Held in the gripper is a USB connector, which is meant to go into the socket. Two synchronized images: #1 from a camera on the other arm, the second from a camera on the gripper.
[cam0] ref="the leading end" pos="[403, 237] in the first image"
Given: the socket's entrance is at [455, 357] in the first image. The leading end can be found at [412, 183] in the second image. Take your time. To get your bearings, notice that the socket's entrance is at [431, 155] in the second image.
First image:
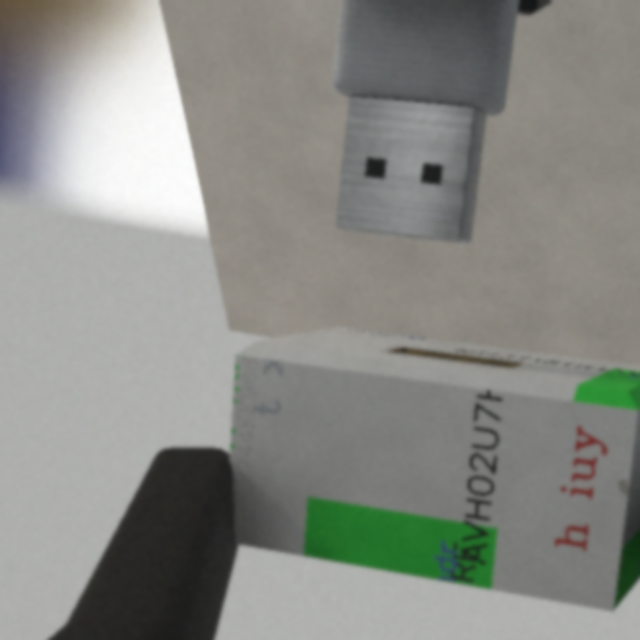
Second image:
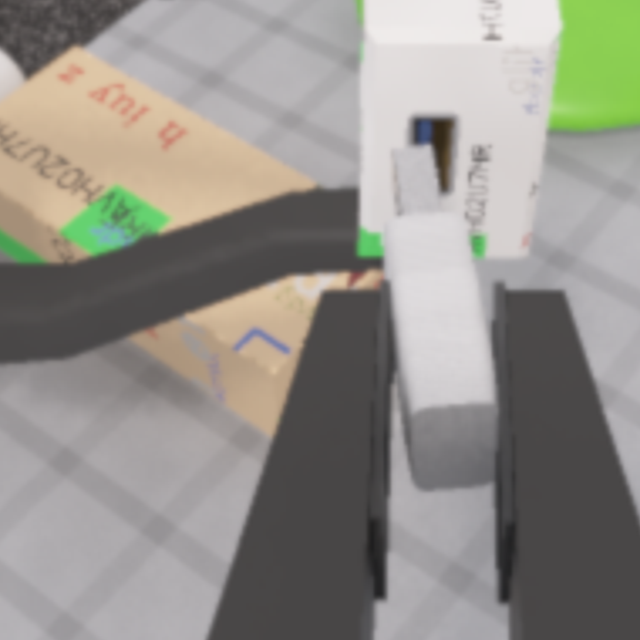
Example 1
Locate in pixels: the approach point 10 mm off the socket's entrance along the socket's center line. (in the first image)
[465, 250]

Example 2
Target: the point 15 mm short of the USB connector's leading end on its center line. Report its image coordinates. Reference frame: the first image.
[422, 69]

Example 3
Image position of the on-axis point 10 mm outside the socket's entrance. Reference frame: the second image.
[433, 212]

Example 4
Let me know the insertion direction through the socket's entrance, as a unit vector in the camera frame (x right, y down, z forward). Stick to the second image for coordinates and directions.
[0.03, -0.71, 0.70]

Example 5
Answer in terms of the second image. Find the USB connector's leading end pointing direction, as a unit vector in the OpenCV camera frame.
[-0.06, -0.71, 0.70]

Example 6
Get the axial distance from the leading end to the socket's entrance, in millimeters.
11

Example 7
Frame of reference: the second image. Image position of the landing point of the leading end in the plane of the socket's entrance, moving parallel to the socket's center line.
[410, 123]

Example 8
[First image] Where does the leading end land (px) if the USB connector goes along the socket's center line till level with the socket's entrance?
[393, 353]

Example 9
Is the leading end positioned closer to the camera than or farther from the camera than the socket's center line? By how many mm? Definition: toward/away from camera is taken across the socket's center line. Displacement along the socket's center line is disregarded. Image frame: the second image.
5 mm closer

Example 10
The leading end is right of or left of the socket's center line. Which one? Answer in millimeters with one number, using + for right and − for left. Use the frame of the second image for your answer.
-2

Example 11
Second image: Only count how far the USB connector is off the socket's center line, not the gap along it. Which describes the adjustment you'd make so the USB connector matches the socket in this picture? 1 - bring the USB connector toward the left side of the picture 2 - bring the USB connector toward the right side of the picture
2

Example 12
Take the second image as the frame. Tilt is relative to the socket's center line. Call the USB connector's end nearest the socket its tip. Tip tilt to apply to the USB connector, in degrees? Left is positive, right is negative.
-5°

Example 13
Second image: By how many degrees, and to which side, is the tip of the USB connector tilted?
5° to the left

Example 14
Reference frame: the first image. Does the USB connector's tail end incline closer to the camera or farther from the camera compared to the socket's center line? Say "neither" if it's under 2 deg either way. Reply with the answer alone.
Farther

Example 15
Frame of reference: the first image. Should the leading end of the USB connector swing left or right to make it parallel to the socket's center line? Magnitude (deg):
2 deg right

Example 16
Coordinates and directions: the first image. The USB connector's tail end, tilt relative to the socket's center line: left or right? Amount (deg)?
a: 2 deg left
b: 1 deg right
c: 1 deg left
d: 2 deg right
d
